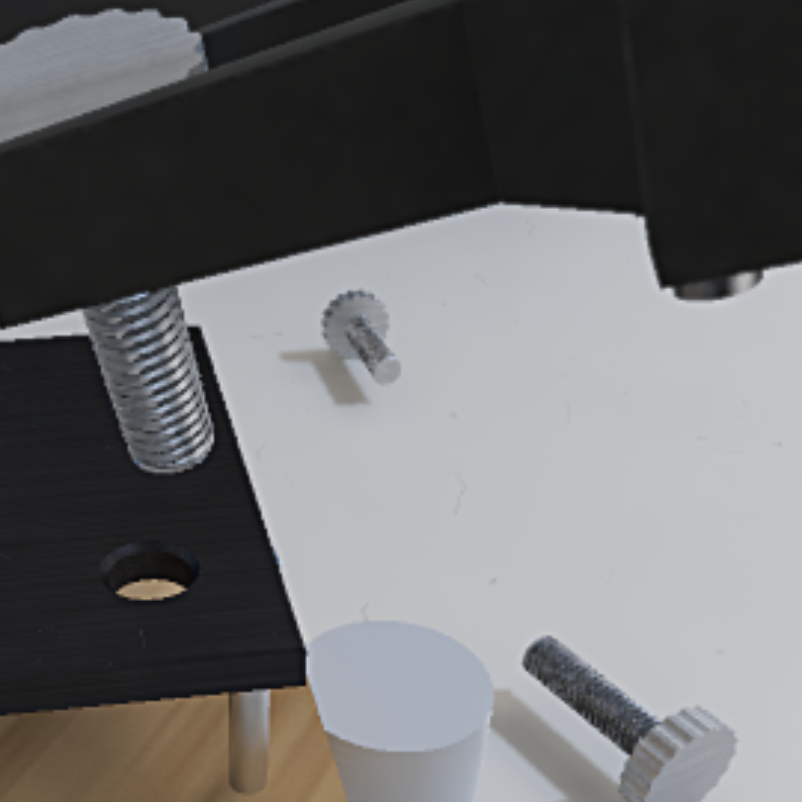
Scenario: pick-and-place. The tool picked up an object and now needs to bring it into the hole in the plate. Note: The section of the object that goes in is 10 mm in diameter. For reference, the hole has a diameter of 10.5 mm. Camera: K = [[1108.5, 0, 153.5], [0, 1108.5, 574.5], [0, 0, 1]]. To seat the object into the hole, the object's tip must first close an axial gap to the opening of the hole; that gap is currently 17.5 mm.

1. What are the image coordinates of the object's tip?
(172, 445)
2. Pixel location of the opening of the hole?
(149, 569)
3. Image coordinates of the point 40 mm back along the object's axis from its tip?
(73, 113)
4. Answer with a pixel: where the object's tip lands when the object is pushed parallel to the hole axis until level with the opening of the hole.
(177, 571)
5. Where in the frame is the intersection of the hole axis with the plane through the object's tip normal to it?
(142, 443)
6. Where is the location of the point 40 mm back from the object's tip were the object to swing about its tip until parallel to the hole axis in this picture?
(158, 63)
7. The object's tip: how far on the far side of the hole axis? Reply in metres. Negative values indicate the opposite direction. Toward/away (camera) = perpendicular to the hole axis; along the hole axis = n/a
-0.001
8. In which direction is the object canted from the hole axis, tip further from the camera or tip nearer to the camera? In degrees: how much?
further, 14°
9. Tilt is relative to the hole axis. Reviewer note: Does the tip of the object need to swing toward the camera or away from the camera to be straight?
The tip needs to swing 14° toward the camera.
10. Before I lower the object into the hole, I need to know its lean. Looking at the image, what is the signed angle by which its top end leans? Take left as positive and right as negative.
11°
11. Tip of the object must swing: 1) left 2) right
1
